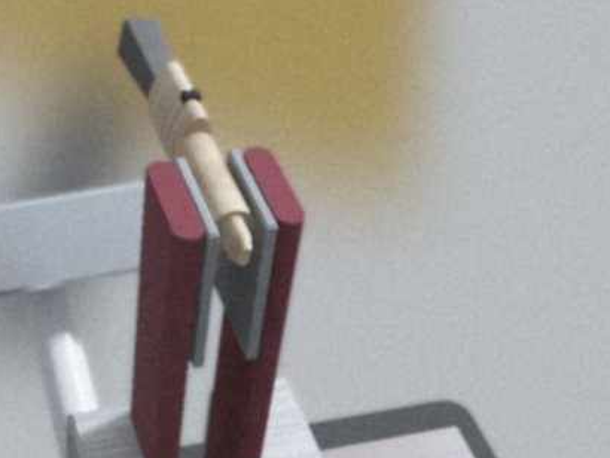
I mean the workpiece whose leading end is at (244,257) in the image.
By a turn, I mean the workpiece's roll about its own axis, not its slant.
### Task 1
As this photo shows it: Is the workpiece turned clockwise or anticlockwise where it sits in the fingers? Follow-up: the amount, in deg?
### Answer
8.8 degrees clockwise
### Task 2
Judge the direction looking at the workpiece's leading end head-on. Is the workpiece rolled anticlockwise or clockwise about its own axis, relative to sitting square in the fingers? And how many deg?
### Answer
8.8 degrees clockwise
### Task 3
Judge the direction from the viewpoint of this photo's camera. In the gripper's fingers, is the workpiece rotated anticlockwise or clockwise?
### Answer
Clockwise
